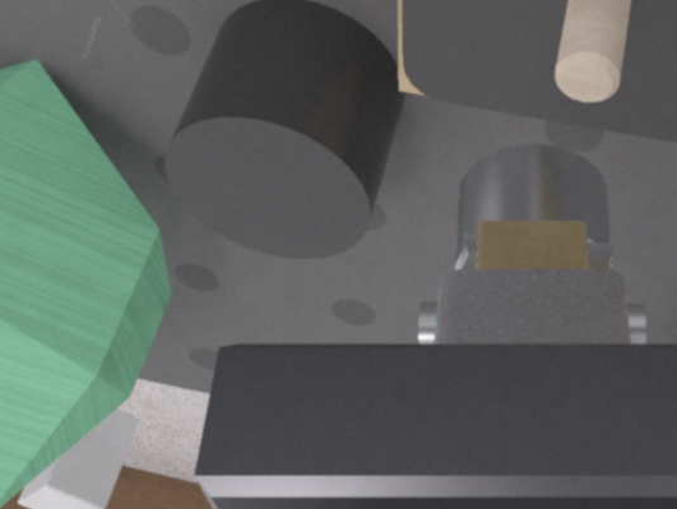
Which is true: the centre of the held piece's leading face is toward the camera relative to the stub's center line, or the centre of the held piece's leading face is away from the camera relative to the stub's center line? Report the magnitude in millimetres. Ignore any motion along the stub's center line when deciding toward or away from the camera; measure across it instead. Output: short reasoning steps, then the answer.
Leading end at (533, 196), stub at (586, 82)
Gap along the axis ≈ 20.4 mm
Pushed straight on, it lands at (554, 80)
Its miss has a component of 3.8 px away from the camera
Scale that way ≈ 5.76 px/mm
Offset = 3.8 / 5.76 = 0.7 mm
Answer: 0.7 mm away

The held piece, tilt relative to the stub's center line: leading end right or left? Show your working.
Leading end at (533, 196)
10 mm back along its center line: (533, 260)
If it were straight, that would be at (521, 260)
The difference has a component of 11.6 px right
At about 8.51 px/mm, that's 11.6 / 8.51 = 1.4 mm
Its back end leans asin(1.4 / 10) = 8° that way, so its leading end points left
Answer: left

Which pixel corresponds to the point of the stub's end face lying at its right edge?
(611, 87)

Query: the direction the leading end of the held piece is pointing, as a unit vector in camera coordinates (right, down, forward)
[0.00, -0.84, 0.54]

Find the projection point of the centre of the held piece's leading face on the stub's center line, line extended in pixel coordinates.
(567, 199)

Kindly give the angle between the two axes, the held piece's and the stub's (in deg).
8
